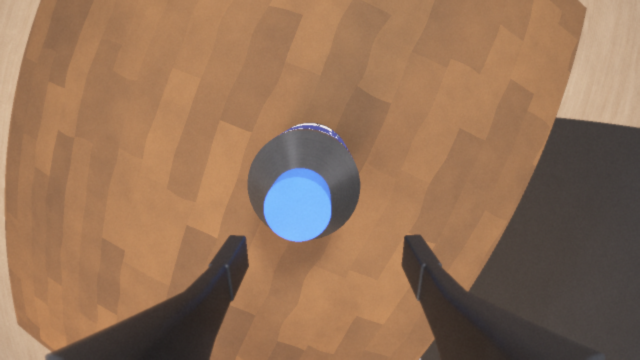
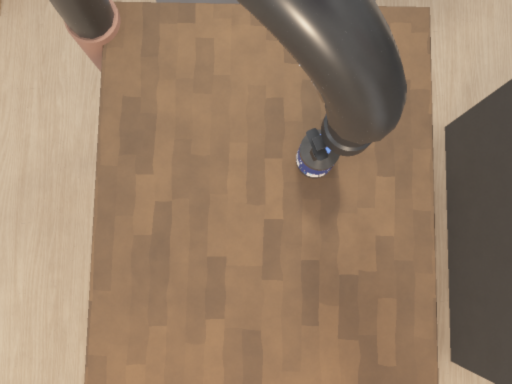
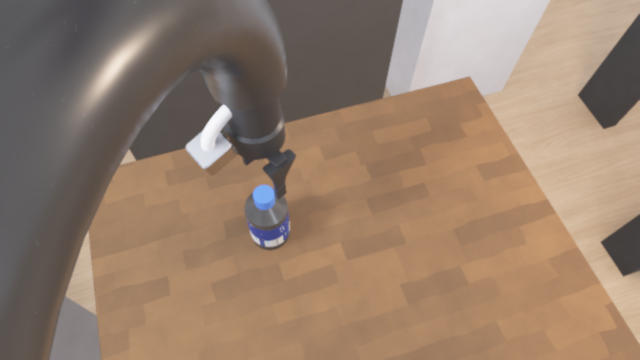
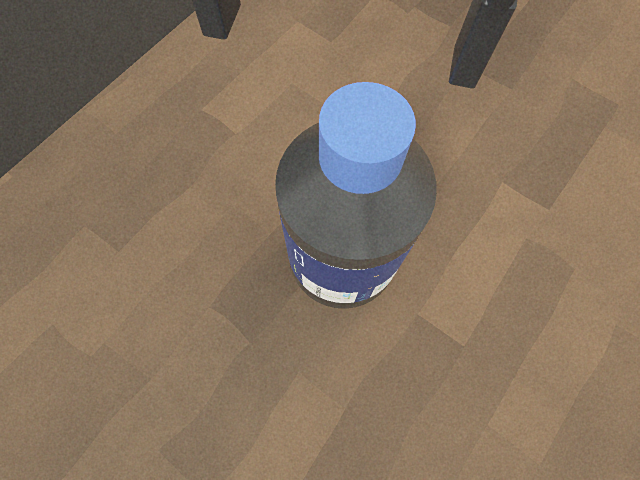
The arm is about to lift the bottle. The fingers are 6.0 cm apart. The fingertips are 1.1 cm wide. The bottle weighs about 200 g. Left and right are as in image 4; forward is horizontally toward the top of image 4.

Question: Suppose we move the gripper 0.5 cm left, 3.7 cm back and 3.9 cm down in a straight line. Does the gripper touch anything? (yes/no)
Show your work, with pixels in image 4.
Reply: Path of the gripper's tip: (340, 42) to (321, 223)
Height above the table: 14.0 cm to 10.1 cm
Nothing is in the way.
Answer: no
